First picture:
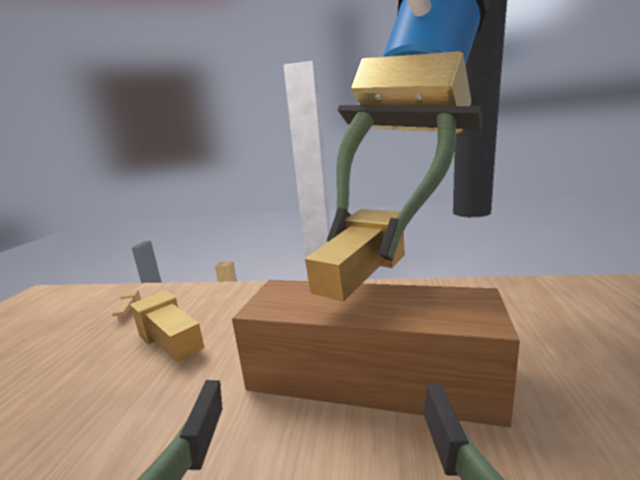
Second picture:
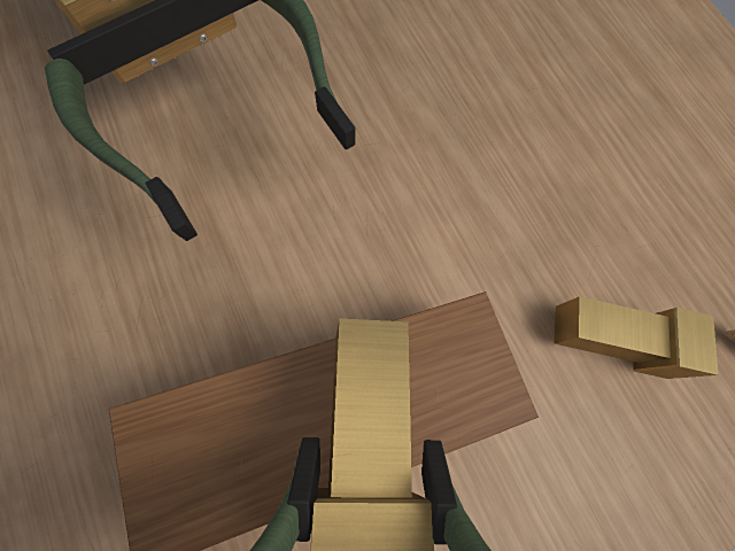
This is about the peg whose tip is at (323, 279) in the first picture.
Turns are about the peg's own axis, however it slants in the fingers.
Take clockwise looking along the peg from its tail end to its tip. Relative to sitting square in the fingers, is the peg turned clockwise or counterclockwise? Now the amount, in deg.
clockwise, 6.4°
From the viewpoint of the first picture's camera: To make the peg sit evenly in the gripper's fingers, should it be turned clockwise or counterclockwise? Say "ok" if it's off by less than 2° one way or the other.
clockwise
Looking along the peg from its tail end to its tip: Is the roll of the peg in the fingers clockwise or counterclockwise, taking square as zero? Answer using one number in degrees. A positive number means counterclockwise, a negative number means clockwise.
-6.4
